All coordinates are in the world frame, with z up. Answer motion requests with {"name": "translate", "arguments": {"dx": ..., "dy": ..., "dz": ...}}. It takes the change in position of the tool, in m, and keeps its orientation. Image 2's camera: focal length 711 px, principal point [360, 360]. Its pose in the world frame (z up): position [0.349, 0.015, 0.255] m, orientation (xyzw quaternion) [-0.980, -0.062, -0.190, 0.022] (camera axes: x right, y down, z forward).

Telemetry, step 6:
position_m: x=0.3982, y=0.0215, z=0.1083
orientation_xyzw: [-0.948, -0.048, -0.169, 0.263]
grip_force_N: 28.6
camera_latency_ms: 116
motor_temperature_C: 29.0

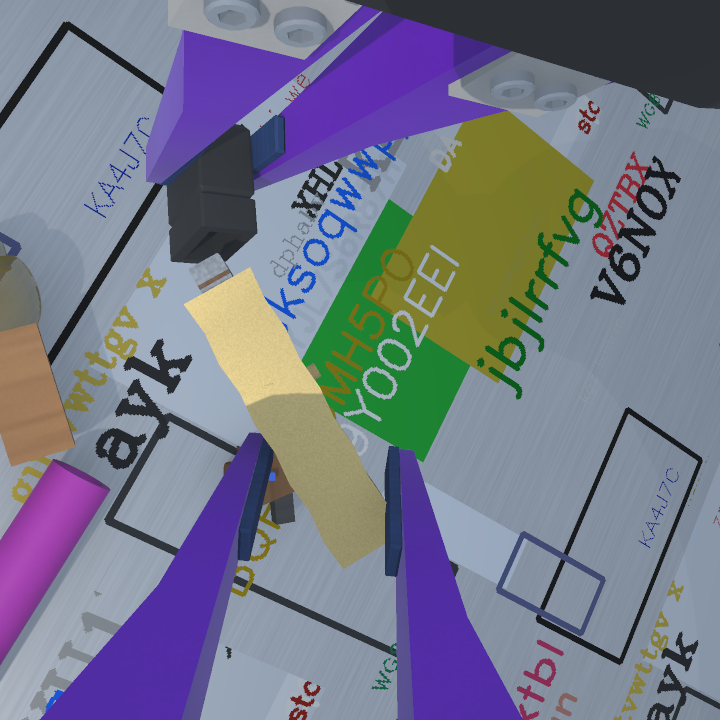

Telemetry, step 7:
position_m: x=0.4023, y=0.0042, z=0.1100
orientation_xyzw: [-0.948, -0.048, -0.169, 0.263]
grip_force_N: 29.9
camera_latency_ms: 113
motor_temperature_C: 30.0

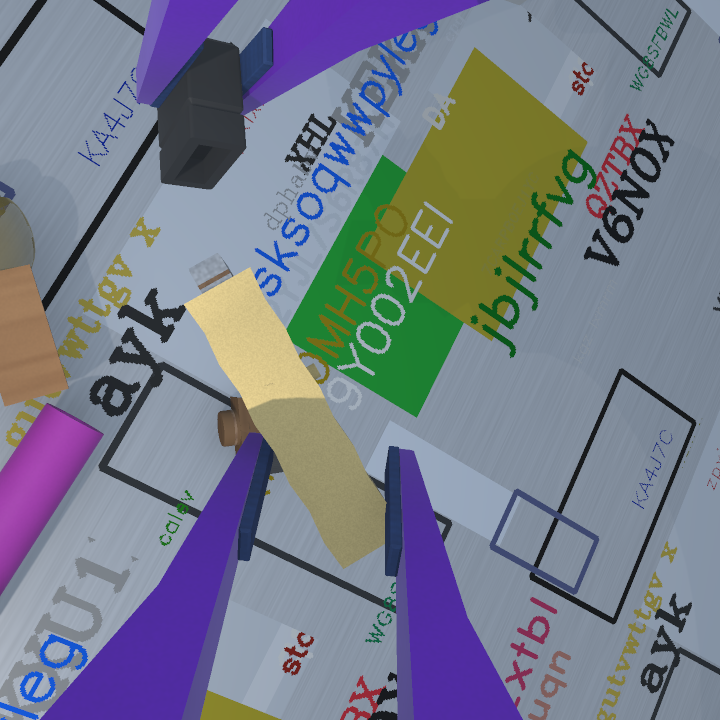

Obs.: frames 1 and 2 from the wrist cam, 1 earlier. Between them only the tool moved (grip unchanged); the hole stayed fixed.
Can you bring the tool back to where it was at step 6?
{"name": "translate", "arguments": {"dx": -0.0041, "dy": 0.0173, "dz": -0.0017}}
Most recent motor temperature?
30.0 C
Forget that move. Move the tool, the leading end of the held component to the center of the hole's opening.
{"name": "translate", "arguments": {"dx": -0.0034, "dy": 0.0217, "dz": -0.0038}}
